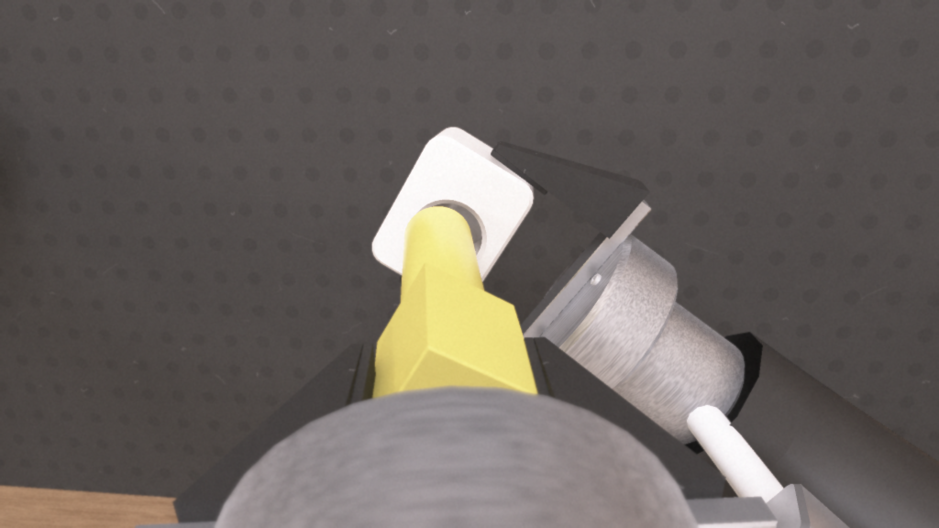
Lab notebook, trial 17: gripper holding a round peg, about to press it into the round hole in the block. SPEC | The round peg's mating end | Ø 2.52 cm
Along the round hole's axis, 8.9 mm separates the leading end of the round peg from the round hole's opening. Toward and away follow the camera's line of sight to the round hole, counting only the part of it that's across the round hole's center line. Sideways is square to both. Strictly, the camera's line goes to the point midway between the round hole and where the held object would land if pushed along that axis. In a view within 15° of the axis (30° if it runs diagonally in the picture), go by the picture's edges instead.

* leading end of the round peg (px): (437, 238)
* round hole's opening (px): (447, 238)
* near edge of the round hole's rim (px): (462, 208)
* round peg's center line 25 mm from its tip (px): (440, 266)
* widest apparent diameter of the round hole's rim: 69 px
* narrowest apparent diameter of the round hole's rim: 65 px
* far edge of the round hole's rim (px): (432, 266)
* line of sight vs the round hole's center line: 18°
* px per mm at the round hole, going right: 2.6
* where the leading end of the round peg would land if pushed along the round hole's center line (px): (441, 232)
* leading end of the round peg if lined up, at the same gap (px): (444, 244)
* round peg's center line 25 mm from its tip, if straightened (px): (426, 259)
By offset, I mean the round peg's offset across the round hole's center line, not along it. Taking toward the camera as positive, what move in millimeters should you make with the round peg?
-1.0 mm
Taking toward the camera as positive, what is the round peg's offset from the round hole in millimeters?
1.0 mm
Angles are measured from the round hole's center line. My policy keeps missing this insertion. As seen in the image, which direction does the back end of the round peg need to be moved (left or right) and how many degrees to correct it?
Left, 12 degrees
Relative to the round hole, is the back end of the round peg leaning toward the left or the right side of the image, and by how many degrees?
Toward the right side, 12 degrees
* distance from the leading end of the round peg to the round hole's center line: 0.34 cm
